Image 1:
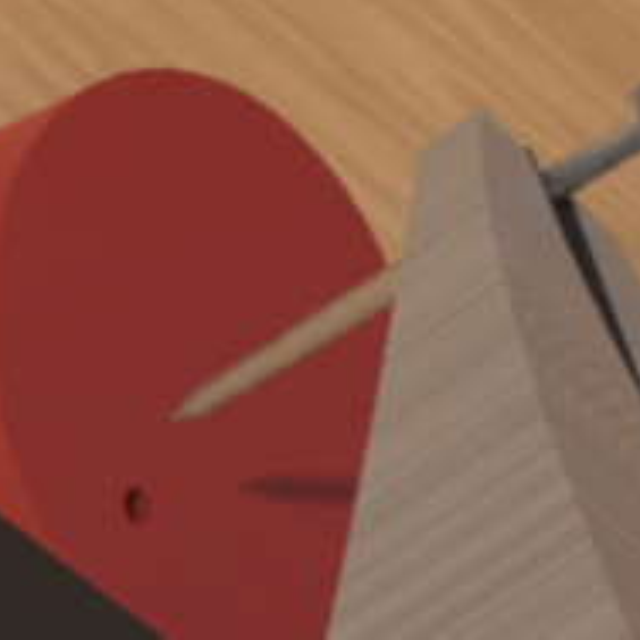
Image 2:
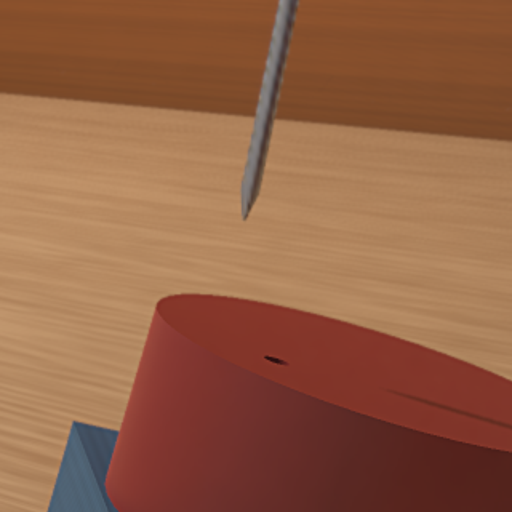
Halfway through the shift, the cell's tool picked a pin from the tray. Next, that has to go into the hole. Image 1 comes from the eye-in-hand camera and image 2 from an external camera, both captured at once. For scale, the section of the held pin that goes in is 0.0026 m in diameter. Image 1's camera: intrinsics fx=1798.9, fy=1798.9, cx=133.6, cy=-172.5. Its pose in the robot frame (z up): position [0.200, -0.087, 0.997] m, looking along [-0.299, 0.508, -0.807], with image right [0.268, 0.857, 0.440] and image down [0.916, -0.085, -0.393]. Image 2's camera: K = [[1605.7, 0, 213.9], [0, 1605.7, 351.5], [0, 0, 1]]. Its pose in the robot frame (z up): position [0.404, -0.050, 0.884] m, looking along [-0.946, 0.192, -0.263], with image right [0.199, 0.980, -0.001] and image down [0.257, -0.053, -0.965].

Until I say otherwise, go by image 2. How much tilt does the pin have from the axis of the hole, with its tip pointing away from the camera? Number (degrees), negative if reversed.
-9
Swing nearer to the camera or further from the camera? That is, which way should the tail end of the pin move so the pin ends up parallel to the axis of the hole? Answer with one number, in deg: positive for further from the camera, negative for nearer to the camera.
-9
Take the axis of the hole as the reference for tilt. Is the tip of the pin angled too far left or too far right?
Too far right
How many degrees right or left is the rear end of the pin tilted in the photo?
5° left.
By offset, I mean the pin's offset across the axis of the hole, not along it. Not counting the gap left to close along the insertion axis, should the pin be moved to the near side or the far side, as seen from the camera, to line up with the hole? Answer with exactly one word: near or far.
near
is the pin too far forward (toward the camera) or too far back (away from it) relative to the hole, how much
too far back, 4.5 mm
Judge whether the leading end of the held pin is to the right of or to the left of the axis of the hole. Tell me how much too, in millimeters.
left, 9.4 mm
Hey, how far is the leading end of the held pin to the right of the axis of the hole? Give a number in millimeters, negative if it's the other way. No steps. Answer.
-9.4
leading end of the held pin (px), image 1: (172, 418)
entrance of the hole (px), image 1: (137, 505)
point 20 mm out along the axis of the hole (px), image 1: (283, 469)
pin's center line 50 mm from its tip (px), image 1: (570, 174)
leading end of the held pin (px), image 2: (243, 220)
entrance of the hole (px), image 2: (276, 360)
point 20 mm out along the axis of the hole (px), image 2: (322, 213)
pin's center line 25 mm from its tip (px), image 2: (282, 33)
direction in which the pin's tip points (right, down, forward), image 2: [-0.20, 0.98, 0.03]
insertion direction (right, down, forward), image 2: [-0.28, 0.94, 0.20]
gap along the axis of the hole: 15.7 mm
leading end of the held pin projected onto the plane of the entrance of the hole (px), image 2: (210, 333)
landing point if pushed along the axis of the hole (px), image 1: (61, 450)
